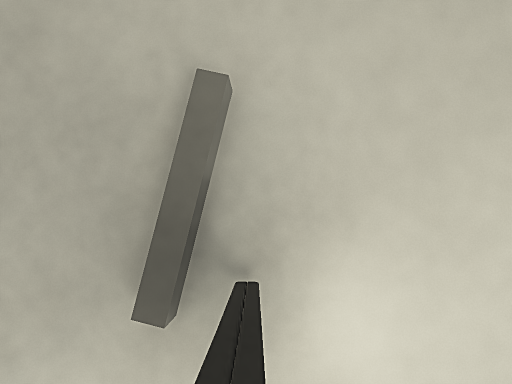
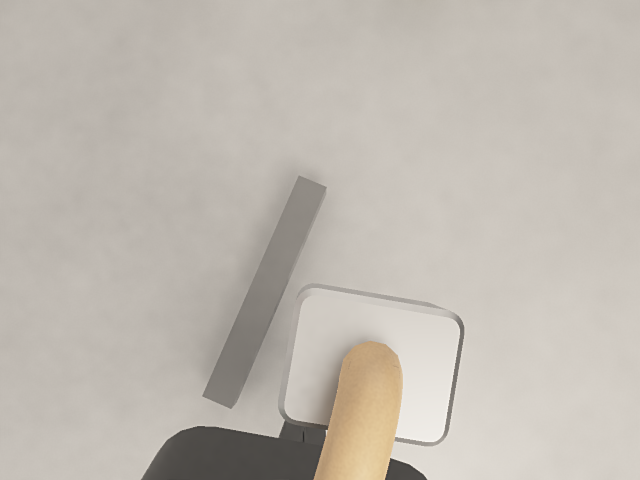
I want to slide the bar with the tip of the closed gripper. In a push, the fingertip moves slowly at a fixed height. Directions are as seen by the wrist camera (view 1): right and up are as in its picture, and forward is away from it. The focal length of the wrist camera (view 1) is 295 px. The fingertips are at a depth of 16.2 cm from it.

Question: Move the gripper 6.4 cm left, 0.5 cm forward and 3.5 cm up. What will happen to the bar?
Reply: It slides, and turns clockwise by about 30° (seen from above).

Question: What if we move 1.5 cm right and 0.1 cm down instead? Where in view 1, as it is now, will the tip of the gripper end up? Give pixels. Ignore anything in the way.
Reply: (273, 286)

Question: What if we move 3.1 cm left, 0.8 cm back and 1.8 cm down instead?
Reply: (187, 323)

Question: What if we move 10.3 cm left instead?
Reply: (58, 284)

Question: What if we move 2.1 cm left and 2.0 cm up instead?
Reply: (208, 248)

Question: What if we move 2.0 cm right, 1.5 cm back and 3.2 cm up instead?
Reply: (287, 230)
